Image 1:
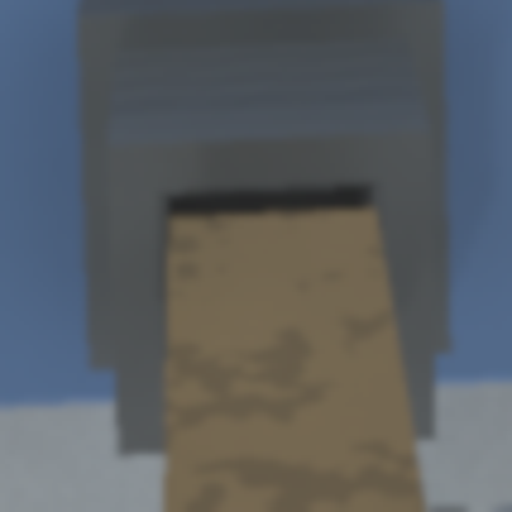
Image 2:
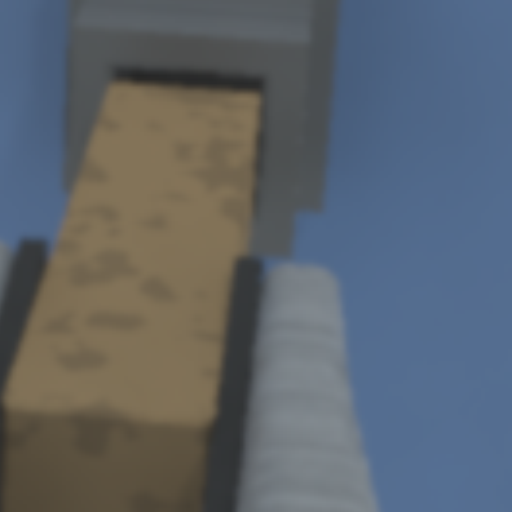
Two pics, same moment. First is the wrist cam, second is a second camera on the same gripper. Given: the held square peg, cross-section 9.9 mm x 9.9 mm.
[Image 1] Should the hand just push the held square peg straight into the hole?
Yes. It's lined up and straight, so guide it straight in.
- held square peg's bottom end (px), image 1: x=275, y=310
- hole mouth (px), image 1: x=273, y=293
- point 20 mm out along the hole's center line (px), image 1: x=288, y=509
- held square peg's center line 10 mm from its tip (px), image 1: x=282, y=412
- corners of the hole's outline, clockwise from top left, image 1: x=166, y=199, x=373, y=189, x=378, y=387, x=173, y=398
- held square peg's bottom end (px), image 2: x=181, y=156
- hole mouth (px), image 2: x=184, y=144
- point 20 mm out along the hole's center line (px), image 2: x=156, y=268
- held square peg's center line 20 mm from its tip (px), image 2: x=152, y=284
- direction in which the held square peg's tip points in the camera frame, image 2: [0.11, -0.34, 0.93]
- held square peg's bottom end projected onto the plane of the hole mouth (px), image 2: x=183, y=145
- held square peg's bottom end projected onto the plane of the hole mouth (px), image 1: x=273, y=292
